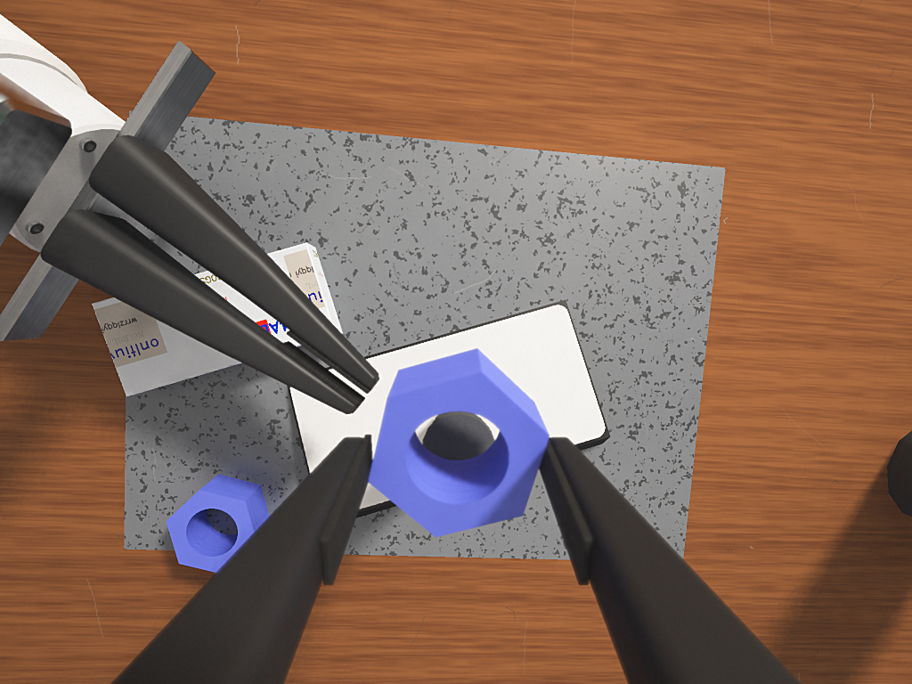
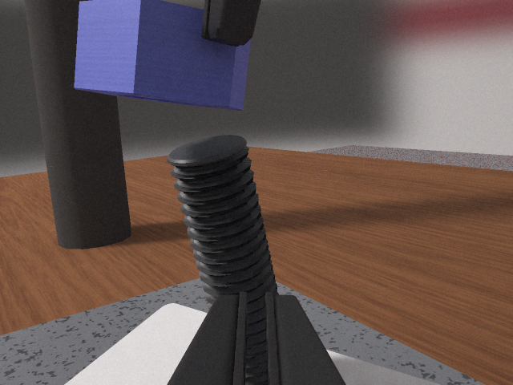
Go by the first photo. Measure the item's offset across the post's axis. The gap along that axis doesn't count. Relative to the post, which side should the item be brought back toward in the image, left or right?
Right

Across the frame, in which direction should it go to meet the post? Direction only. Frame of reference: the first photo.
right

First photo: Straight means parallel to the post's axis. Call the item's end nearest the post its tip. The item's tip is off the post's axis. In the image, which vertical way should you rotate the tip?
Down

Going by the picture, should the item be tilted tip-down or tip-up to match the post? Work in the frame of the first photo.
tip-down

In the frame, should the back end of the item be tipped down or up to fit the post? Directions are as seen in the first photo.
up

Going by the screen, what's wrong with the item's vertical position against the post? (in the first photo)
It's high

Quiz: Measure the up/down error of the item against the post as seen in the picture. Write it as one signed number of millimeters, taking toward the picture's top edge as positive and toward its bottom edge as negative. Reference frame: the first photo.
+9 mm
